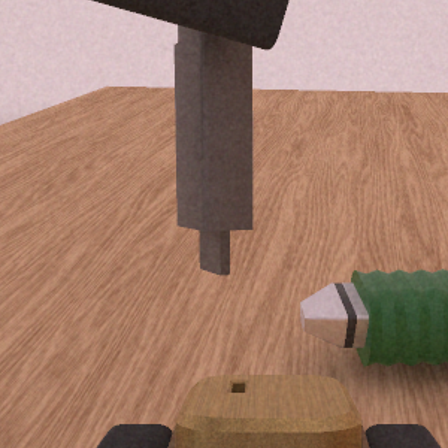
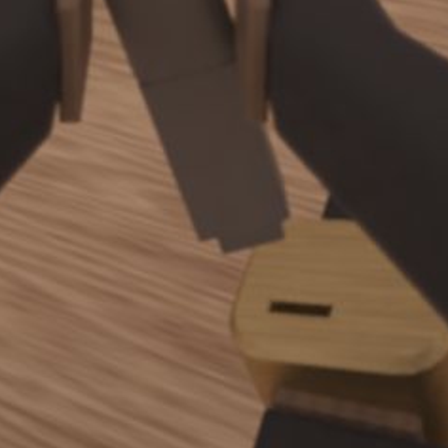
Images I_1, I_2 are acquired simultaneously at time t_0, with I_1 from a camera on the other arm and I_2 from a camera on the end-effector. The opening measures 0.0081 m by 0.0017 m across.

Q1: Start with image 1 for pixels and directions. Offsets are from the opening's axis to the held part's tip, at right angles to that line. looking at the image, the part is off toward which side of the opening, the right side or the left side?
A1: the left side

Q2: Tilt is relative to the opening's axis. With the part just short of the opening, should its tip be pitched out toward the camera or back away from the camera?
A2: Out toward the camera

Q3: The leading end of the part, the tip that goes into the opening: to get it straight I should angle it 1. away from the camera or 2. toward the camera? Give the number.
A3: 2
